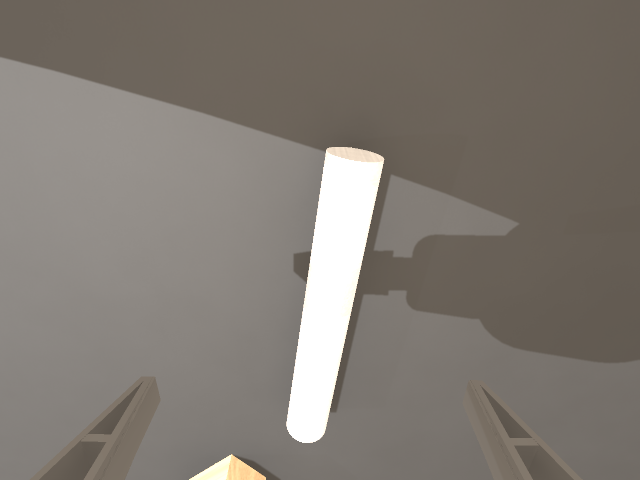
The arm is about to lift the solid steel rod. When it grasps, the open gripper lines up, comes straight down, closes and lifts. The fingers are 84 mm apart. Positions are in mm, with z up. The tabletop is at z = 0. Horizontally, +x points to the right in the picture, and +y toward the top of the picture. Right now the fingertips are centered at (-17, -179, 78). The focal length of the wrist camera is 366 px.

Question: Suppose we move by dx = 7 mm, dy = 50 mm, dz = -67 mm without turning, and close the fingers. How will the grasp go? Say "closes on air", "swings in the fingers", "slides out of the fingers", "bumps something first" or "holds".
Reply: swings in the fingers

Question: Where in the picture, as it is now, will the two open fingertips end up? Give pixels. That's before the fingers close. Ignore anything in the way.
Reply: (220, 149) and (443, 154)
